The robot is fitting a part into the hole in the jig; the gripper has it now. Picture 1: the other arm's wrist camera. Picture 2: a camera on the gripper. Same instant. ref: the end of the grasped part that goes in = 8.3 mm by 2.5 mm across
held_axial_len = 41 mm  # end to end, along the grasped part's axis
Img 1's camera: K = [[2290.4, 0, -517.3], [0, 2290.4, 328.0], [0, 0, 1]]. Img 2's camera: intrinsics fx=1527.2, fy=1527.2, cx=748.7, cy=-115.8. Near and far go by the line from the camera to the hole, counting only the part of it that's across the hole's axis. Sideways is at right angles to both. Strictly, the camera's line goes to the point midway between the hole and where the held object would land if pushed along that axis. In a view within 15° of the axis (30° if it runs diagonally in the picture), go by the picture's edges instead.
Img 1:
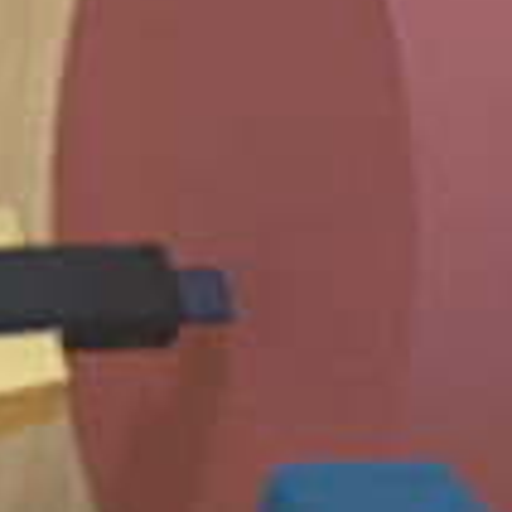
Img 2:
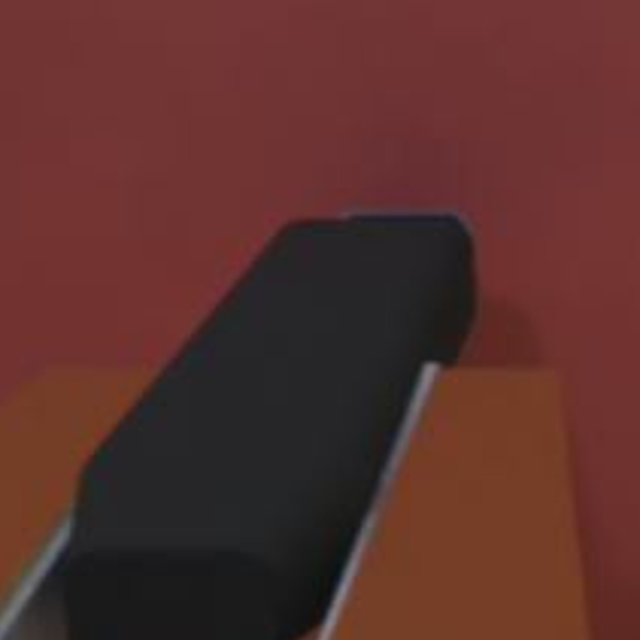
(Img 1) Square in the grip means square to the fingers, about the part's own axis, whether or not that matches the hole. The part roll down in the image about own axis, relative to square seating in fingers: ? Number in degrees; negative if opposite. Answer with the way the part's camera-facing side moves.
0
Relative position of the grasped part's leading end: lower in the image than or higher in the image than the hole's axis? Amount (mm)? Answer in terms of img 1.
0.0 mm
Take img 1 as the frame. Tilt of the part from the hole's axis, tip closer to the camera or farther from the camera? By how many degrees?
0°
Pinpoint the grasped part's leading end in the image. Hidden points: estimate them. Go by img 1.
(222, 294)
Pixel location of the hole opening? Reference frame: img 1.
(223, 295)
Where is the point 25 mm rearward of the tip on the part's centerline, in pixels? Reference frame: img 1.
(21, 299)
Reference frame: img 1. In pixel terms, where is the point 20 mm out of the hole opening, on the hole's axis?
(62, 299)
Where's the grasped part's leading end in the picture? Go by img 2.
(402, 234)
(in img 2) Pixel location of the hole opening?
(402, 234)
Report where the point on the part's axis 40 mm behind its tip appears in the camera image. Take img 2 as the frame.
(184, 591)
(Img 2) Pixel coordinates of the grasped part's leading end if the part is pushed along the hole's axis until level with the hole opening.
(402, 233)
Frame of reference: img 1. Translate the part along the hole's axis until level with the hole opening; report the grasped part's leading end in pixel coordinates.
(223, 294)
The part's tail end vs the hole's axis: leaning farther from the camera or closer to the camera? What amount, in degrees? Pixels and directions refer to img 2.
closer, 1°
